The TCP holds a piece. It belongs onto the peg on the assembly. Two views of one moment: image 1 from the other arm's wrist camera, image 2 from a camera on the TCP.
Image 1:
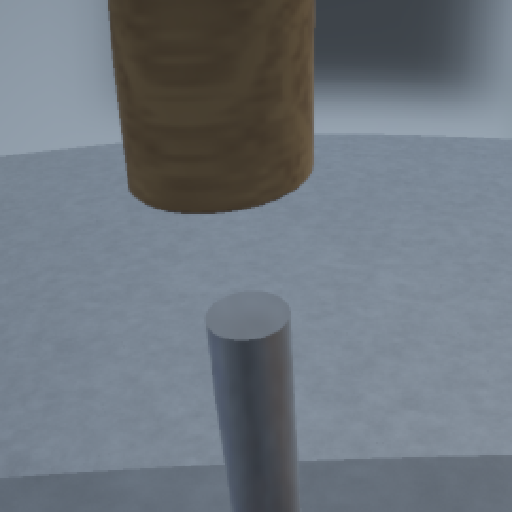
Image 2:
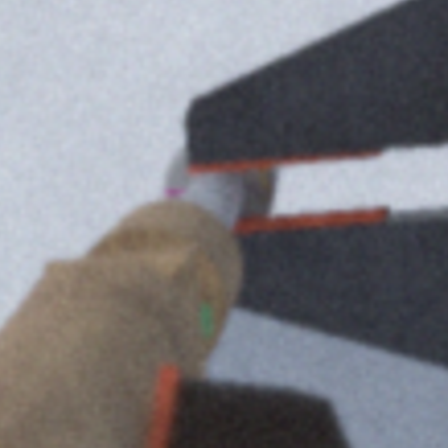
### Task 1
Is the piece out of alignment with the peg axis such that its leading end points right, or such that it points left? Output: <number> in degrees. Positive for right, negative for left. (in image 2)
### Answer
1
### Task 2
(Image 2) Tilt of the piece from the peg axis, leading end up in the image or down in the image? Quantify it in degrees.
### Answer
Up, 1°
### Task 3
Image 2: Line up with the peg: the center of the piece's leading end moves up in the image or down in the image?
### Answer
Up
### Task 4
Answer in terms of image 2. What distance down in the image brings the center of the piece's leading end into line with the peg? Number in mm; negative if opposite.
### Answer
-1.4
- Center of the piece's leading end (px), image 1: (220, 175)
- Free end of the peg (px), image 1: (247, 314)
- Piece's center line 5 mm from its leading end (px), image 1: (215, 91)
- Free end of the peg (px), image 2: (192, 236)
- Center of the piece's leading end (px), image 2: (171, 268)
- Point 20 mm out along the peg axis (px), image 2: (173, 269)
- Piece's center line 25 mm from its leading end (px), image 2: (131, 327)
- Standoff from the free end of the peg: 8.7 mm
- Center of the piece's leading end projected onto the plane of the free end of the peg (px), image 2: (180, 254)
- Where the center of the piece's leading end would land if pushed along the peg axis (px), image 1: (230, 303)
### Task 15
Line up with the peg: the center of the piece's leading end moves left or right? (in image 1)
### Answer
Right
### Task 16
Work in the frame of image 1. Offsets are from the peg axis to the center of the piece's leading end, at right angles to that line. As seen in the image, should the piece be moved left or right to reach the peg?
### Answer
Right
